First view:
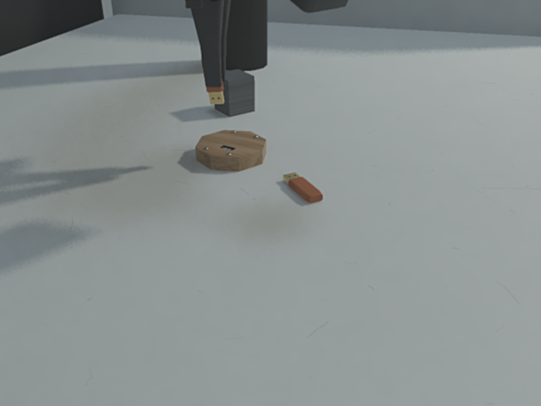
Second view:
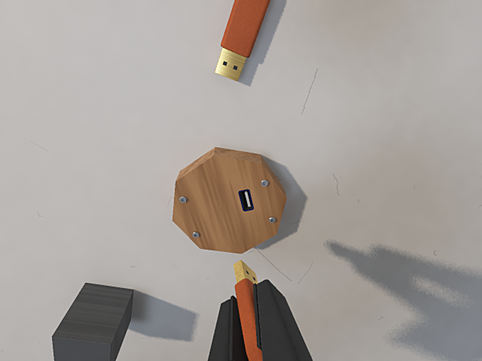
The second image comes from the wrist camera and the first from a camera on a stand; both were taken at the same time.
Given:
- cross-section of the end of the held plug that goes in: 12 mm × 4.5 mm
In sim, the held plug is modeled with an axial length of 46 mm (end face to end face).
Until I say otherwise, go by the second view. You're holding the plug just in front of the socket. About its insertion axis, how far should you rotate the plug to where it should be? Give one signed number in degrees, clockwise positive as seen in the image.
+23.7°
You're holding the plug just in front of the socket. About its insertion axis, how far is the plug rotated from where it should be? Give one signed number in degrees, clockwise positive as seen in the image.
-23.7°
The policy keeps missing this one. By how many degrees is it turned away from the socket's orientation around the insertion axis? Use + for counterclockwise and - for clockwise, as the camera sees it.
23.7°
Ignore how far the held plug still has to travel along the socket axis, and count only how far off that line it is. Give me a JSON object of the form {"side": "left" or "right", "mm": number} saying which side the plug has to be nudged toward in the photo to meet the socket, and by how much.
{"side": "right", "mm": 2}
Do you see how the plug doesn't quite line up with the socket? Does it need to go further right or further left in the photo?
It needs to go further right.
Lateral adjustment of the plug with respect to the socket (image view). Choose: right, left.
Right
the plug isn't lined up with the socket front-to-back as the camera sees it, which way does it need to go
forward, toward the camera
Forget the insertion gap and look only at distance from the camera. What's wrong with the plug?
Too far from the camera.
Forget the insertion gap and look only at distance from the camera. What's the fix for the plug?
Move it toward the camera.
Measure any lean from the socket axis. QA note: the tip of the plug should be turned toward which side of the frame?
Right
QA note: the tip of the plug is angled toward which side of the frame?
Left
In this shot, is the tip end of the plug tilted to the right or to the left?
It's tilted to the left.
